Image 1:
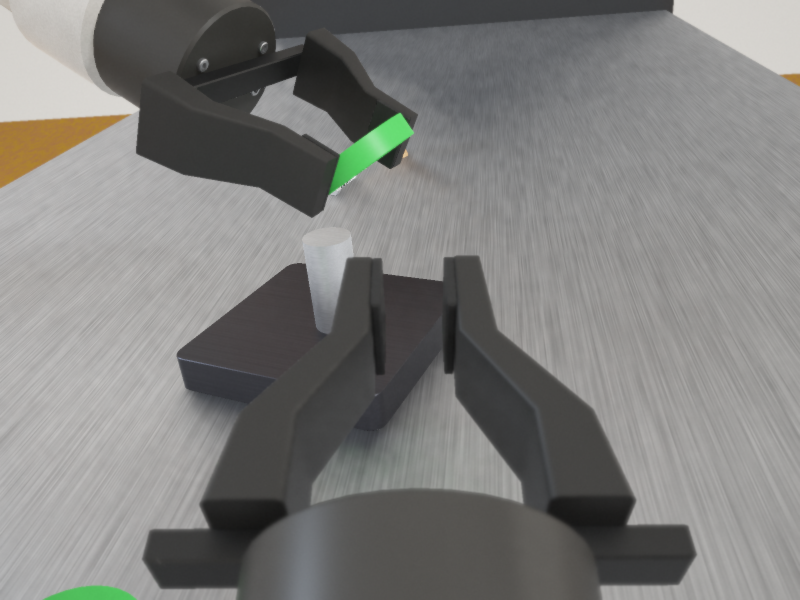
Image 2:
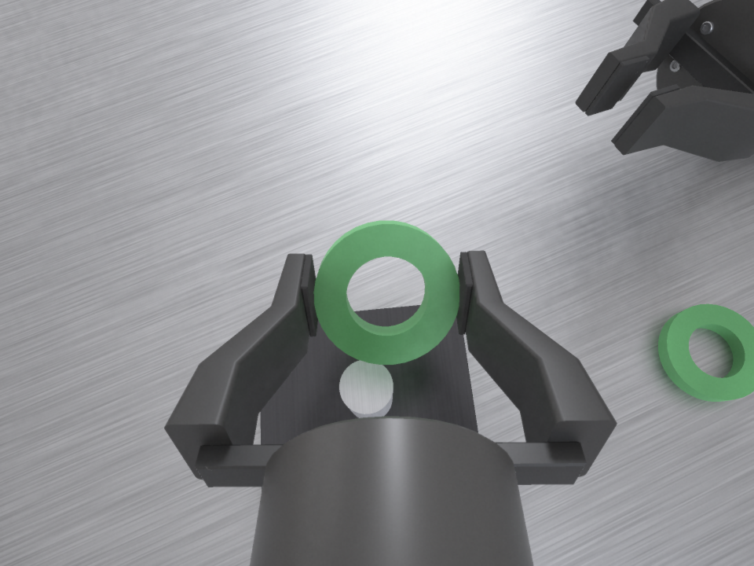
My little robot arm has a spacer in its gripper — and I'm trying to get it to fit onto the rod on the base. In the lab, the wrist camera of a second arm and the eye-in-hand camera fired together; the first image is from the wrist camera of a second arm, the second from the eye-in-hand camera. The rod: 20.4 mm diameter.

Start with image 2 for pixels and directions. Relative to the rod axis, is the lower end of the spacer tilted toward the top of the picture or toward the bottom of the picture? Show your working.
Lower end at (385, 289)
10 mm back along its center line: (387, 298)
If it were straight, that would be at (385, 279)
The difference has a component of 16.8 px toward the bottom of the picture
At about 3.04 px/mm, that's 16.8 / 3.04 = 5.5 mm
Its rear end leans asin(5.5 / 10) = 33° that way, so its lower end points toward the top of the picture
Answer: Up
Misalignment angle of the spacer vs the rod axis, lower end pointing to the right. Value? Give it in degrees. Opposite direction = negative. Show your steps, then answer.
Lower end at (385, 289)
10 mm back along its center line: (387, 298)
If it were straight, that would be at (385, 279)
The difference has a component of 2.0 px to the right
At about 3.19 px/mm, that's 2.0 / 3.19 = 0.6 mm
Its rear end leans asin(0.6 / 10) = 3° that way, so its lower end points to the left
Answer: -3
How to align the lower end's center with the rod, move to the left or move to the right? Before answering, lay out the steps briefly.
Lower end at (385, 289), rod at (366, 386)
Gap along the axis ≈ 33.5 mm
Pushed straight on, it lands at (386, 315)
Its miss has a component of 20.1 px to the right
Scale that way ≈ 2.59 px/mm
Offset = 20.1 / 2.59 = 7.8 mm
Answer: Left
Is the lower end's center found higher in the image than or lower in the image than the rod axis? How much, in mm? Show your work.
Lower end at (385, 289), rod at (366, 386)
Gap along the axis ≈ 33.5 mm
Pushed straight on, it lands at (386, 315)
Its miss has a component of 70.4 px toward the top of the picture
Scale that way ≈ 2.56 px/mm
Offset = 70.4 / 2.56 = 27.5 mm
Answer: 27.5 mm higher
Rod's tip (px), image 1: (326, 236)
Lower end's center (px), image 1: (362, 170)
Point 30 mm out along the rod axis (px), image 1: (316, 167)
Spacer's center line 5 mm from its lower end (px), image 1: (354, 159)
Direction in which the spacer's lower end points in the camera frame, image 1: [0.58, 0.80, 0.17]
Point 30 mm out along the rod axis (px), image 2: (362, 374)
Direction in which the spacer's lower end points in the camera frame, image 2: [-0.04, -0.26, 0.97]
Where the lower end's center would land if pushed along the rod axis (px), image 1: (372, 253)
